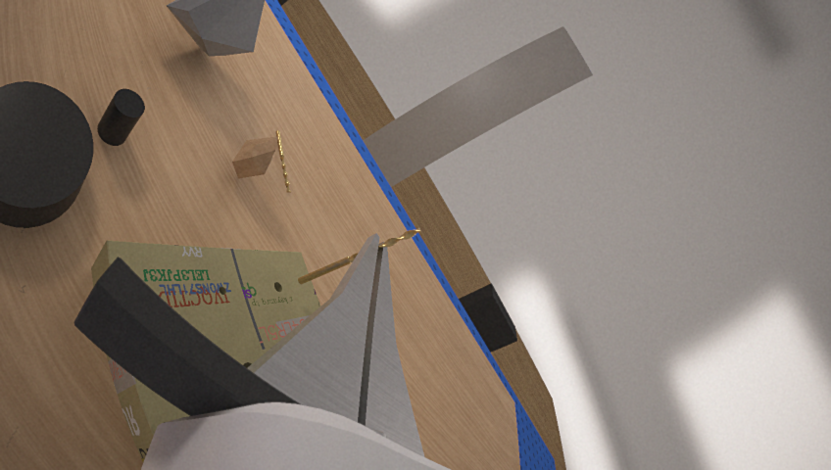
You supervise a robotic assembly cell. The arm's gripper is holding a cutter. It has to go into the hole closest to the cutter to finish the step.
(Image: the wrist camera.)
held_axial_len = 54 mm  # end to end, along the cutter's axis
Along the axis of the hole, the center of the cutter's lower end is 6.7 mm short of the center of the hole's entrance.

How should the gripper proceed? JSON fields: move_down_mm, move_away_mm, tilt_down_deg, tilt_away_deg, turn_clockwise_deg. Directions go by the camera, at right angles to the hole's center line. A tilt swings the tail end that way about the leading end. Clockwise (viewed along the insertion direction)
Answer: {"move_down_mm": -2.4, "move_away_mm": -6.0, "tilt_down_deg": -6, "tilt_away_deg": -10, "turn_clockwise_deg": 0}
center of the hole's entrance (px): (278, 287)
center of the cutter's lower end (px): (299, 281)
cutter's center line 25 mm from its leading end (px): (351, 258)
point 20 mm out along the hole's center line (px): (312, 266)
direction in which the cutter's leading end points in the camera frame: [-0.91, 0.39, 0.12]
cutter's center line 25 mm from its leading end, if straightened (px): (345, 255)
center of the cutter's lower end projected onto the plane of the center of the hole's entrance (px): (288, 287)
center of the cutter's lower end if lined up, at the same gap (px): (288, 280)
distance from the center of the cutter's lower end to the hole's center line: 6 mm
